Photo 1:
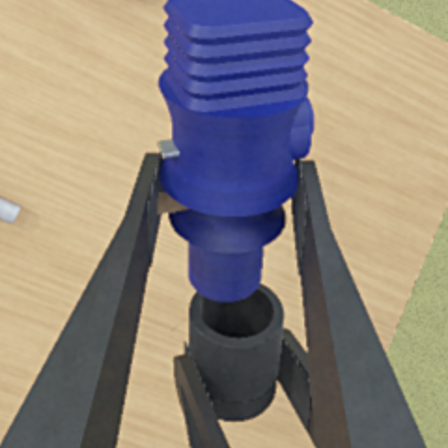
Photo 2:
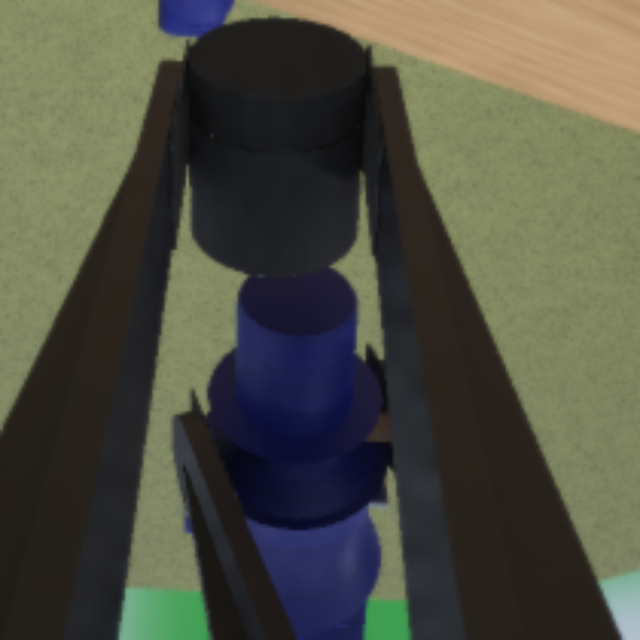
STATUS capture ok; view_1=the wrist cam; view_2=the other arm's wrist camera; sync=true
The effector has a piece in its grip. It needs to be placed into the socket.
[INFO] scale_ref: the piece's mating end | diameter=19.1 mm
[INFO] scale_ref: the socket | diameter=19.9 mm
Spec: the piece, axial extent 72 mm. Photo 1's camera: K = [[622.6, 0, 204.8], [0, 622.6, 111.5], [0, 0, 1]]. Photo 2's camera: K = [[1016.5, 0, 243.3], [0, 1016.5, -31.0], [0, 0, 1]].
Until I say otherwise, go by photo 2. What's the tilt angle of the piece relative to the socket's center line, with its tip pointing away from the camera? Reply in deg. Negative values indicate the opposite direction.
0

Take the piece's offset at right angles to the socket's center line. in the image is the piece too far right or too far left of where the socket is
too far right

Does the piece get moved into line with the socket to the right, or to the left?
left
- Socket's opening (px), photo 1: x=236, y=308
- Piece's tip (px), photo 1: x=224, y=275
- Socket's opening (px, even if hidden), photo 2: x=274, y=225
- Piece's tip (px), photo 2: x=297, y=295
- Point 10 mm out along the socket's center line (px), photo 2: x=272, y=278
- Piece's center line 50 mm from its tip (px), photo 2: x=289, y=527
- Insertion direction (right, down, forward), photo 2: [0.01, -0.93, -0.37]
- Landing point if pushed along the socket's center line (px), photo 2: x=300, y=226
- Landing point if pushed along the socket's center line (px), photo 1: x=222, y=312
